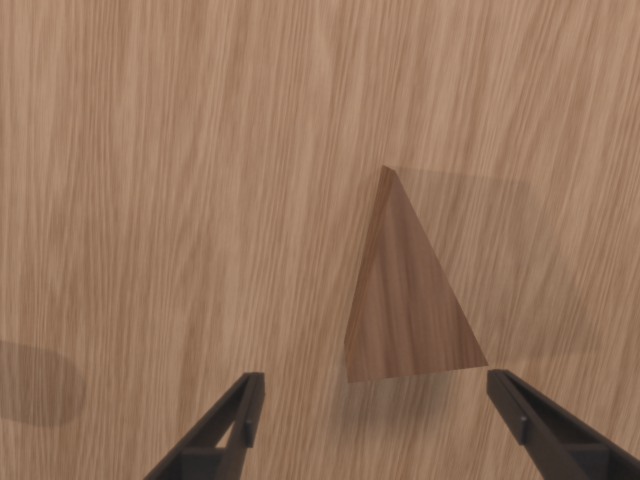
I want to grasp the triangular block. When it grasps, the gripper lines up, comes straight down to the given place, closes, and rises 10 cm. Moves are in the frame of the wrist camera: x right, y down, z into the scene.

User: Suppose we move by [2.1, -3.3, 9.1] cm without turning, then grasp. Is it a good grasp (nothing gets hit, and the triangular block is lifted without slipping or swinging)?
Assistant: Yes.

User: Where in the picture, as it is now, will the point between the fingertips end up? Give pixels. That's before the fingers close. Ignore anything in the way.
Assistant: [403, 235]

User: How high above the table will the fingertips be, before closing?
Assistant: 3.6 cm
